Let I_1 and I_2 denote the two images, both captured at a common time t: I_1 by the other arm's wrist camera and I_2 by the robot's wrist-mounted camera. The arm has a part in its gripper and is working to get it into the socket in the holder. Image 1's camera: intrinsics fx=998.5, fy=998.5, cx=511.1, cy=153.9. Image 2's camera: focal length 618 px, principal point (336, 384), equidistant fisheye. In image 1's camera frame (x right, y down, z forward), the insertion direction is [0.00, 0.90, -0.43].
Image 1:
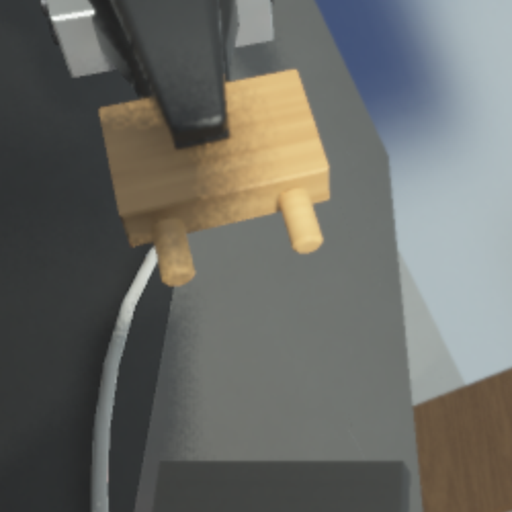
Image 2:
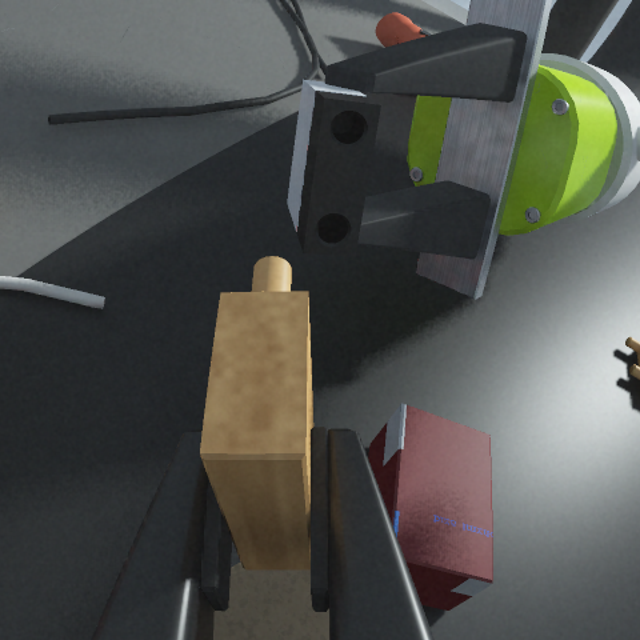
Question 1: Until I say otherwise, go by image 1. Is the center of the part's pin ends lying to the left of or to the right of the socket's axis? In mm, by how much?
left, 8.6 mm
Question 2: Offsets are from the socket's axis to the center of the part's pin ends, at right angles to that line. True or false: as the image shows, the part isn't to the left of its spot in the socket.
False
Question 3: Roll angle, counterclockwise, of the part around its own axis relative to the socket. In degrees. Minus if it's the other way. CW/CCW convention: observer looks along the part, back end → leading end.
10
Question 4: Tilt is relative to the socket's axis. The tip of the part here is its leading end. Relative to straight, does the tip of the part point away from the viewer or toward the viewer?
toward
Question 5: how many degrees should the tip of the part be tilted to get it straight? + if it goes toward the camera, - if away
-10°
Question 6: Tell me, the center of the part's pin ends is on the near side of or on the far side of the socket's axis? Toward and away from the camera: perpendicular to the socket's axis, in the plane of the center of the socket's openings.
far side
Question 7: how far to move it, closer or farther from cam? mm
closer, 14.8 mm
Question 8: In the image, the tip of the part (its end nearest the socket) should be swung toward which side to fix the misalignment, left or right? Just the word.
left
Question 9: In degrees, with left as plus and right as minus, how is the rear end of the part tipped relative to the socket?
+19°
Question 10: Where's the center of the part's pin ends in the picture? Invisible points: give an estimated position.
(245, 263)
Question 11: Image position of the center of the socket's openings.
(289, 466)
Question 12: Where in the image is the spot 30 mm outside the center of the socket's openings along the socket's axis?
(311, 236)
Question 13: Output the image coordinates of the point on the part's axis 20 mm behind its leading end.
(216, 153)
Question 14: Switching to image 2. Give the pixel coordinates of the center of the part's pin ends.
(277, 317)
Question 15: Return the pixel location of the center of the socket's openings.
(340, 180)
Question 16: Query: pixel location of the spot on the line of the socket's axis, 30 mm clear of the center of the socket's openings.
(380, 240)
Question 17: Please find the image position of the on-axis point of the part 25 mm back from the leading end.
(269, 485)
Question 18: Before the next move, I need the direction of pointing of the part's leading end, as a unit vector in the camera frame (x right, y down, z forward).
[-0.02, -0.81, 0.59]
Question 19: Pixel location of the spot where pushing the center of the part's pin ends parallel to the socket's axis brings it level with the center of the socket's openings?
(263, 238)
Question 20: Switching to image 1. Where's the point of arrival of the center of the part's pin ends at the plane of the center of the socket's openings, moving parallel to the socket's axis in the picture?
(218, 481)
